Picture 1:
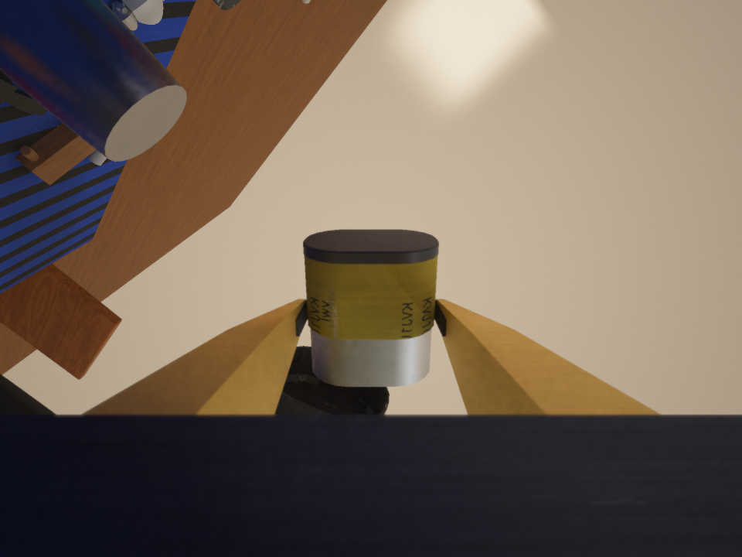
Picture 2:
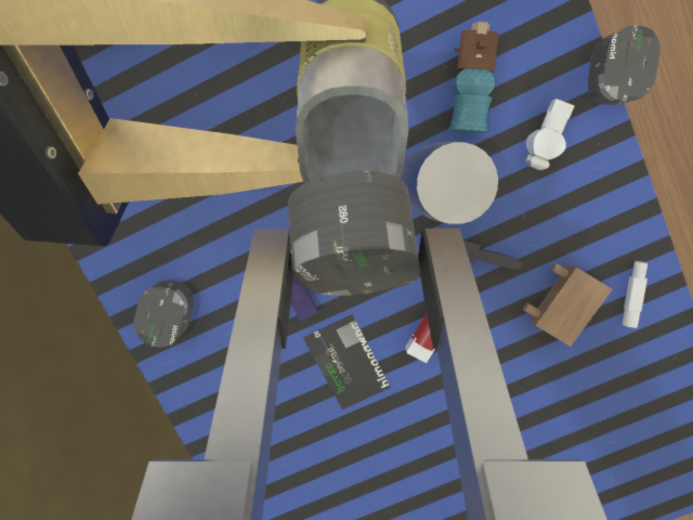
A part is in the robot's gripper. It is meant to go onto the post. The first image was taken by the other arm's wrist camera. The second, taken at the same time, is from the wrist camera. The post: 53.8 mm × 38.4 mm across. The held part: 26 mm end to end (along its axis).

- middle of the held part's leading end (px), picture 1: [330, 380]
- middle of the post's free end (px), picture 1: [371, 362]
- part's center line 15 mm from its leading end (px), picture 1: [323, 404]
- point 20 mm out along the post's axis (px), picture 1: [371, 399]
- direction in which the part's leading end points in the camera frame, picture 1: [0.29, -0.87, -0.40]
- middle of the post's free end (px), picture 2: [351, 151]
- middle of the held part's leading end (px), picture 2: [352, 208]
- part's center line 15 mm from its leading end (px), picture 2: [356, 245]
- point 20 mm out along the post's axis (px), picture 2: [352, 193]
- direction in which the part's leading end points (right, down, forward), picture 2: [-0.09, -0.95, 0.31]
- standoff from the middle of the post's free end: 10.1 mm
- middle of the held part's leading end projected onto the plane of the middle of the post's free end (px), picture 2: [352, 188]
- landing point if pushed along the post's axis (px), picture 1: [330, 362]
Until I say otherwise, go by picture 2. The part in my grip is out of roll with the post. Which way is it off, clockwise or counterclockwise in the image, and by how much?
Counterclockwise, by 12.3°.
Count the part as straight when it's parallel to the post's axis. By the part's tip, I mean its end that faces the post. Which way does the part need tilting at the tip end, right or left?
Right
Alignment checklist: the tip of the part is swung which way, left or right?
left
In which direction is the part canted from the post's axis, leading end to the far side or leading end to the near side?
near side
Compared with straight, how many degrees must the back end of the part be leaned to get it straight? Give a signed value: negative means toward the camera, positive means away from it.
-17.4°
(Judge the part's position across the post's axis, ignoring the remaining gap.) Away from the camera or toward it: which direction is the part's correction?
Toward the camera.
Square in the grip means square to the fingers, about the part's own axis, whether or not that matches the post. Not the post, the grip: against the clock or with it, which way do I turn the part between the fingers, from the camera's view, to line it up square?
with
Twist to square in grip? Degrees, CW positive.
+11.5°
